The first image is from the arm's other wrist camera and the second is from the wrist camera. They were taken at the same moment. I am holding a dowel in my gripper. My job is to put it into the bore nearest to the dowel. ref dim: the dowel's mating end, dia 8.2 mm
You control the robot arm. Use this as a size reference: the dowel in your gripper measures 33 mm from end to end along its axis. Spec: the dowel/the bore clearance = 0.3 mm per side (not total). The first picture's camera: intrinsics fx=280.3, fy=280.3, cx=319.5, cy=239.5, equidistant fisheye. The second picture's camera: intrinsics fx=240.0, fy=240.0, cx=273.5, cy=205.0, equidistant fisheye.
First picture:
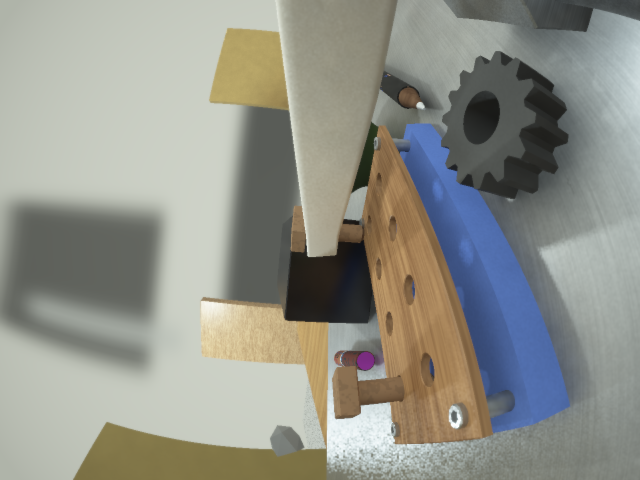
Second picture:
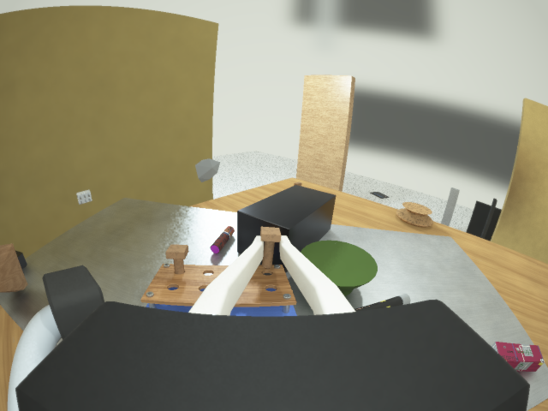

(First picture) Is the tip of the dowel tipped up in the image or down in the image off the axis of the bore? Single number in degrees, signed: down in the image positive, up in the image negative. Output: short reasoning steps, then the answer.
Tip at (363, 234)
30 mm back along its center line: (298, 229)
If it were straight, that would be at (298, 235)
The difference has a component of 5.9 px up in the image
At about 2.2 px/mm, that's 5.9 / 2.2 = 2.7 mm
Its rear end leans asin(2.7 / 30) = 5° that way, so its tip points down in the image
Answer: +5

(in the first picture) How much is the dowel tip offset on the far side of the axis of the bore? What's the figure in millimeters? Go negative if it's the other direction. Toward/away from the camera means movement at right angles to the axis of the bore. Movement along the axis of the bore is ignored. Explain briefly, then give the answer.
The first picture: tip at (363, 234), bore at (369, 225)
The second picture: tip at (266, 267), bore at (267, 272)
Let g be the gap along the axis, d the offset away from the first picture's camera, and s the offset downward in the first picture
s ≈ 3.9 mm
In the first picture it looks 2.9 mm out along the axis: 0.97 g + 0.23 d = 2.9
In the second picture it looks -0.6 mm across the axis (right is positive): 0.58 d - 0.82 s = -0.6
Solving: g = 1.9 mm, d = 4.5 mm
Answer: +4.5

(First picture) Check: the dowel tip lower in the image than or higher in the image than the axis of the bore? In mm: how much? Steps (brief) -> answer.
Tip at (363, 234), bore at (369, 225)
Gap along the axis ≈ 1.9 mm
Pushed straight in, it lands at (367, 234)
Its miss has a component of 8.6 px down in the image
Scale that way ≈ 2.18 px/mm
Offset = 8.6 / 2.18 = 3.9 mm
Answer: 3.9 mm lower
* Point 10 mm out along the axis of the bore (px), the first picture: (347, 225)
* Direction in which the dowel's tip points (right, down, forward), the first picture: [0.99, 0.08, 0.07]
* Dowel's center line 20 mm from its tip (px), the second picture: (269, 245)
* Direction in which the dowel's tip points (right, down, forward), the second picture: [-0.10, 0.96, 0.27]
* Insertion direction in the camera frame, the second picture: [-0.04, 0.98, 0.21]
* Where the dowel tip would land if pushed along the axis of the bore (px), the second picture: (266, 269)

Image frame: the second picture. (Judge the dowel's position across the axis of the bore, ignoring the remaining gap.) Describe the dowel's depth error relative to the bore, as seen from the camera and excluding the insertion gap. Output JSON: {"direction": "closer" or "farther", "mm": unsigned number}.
{"direction": "farther", "mm": 6.0}

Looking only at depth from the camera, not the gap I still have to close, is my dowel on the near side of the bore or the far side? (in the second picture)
It's on the far side.
